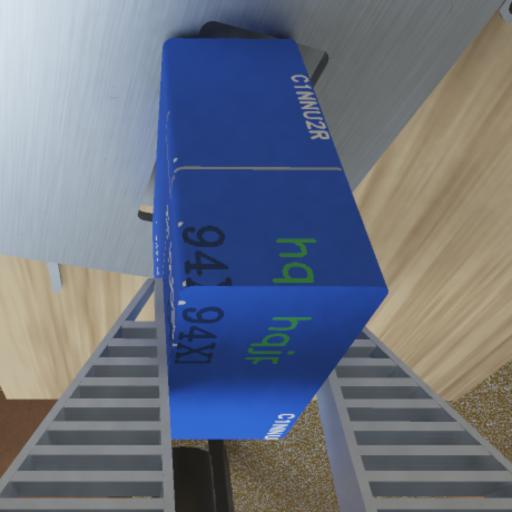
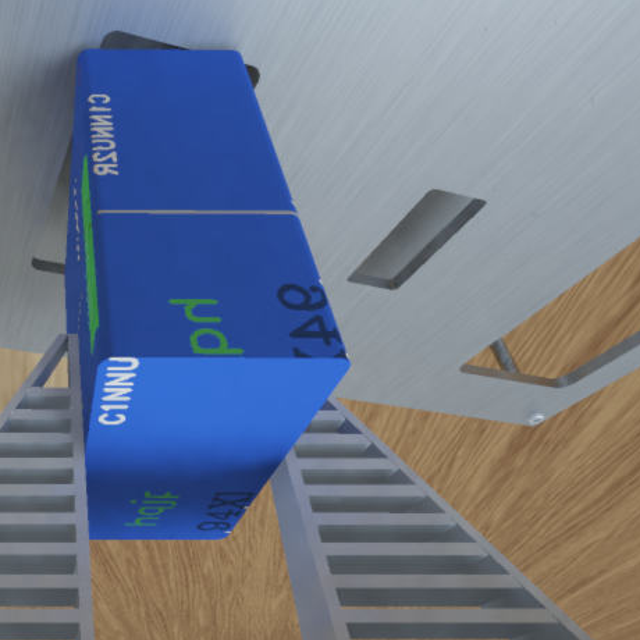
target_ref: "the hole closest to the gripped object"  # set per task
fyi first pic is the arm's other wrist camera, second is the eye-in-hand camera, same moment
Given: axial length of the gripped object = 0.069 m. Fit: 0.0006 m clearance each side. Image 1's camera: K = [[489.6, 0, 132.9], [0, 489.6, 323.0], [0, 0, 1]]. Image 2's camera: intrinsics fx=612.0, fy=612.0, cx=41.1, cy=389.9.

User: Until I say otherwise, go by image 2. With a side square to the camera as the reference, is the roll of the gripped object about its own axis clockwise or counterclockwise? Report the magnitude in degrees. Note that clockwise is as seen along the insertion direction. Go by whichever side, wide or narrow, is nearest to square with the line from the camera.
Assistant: Clockwise, 14.5 degrees

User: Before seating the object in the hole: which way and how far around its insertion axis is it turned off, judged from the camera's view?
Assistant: counterclockwise 13.2°

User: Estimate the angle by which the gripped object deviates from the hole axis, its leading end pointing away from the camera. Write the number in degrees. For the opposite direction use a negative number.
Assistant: 0.0
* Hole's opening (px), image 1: x=218, y=149
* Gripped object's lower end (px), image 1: x=212, y=152
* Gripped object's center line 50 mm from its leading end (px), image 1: x=234, y=303
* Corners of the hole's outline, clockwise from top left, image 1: x=203, y=18, x=333, y=53, x=228, y=235, x=135, y=219
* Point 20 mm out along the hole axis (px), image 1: x=227, y=200
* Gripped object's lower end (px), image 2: x=138, y=187
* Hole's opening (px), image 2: x=128, y=184
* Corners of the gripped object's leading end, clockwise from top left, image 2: x=77, y=48, x=244, y=50, x=179, y=282, x=64, y=281
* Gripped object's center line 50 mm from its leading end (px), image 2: x=164, y=374
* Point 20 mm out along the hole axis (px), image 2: x=137, y=248
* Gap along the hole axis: 1.1 mm
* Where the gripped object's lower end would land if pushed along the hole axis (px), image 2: x=137, y=183
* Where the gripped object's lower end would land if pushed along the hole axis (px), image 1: x=211, y=150
